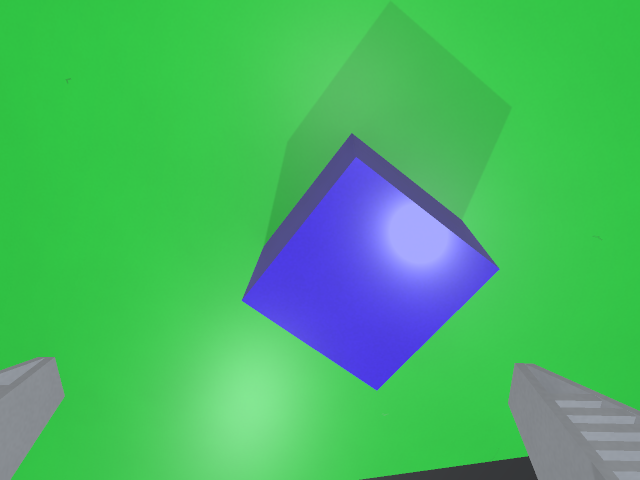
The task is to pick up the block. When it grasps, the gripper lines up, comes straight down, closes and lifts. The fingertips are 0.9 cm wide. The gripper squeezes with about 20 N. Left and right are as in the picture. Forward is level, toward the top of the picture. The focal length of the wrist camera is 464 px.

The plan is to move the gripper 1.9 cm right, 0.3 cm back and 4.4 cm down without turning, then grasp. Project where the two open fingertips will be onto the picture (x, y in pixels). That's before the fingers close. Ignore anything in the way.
(224, 283) and (527, 285)

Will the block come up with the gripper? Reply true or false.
true

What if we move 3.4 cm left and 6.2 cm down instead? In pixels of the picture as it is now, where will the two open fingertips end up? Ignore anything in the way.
(65, 246) and (326, 247)

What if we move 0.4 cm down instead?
(70, 364) and (504, 370)

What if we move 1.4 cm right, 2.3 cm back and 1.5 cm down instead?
(177, 419) and (537, 426)

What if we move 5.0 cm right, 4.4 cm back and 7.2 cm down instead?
(336, 354) and (565, 357)

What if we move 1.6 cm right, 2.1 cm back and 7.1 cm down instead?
(236, 296) and (476, 298)
